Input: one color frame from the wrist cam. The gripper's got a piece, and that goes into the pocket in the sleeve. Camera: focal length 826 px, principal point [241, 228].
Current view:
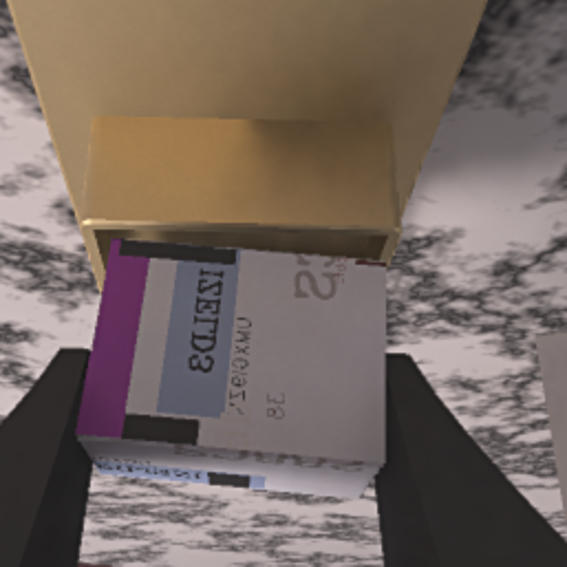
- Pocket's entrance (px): [239, 269]
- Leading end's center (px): [247, 279]
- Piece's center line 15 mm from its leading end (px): [237, 375]
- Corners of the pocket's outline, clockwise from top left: [92, 229], [388, 235], [362, 302], [112, 297]
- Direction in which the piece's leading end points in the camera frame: [0.09, -0.87, 0.48]
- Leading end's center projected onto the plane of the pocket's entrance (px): [247, 269]
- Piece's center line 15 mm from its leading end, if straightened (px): [246, 376]

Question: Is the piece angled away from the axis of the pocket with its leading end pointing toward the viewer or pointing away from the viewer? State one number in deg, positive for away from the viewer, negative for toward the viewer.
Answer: +0.4

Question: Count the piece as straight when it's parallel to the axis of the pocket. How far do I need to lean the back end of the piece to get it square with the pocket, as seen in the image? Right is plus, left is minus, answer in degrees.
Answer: 4.4°

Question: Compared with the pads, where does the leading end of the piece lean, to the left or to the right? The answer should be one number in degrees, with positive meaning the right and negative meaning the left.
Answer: +4.4
